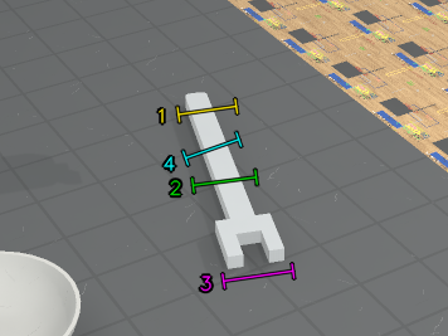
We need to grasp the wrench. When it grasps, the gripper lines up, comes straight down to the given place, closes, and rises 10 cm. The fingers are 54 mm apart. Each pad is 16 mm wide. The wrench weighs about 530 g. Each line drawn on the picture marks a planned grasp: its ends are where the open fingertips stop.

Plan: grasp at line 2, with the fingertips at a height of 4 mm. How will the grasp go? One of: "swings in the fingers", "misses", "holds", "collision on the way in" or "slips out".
holds
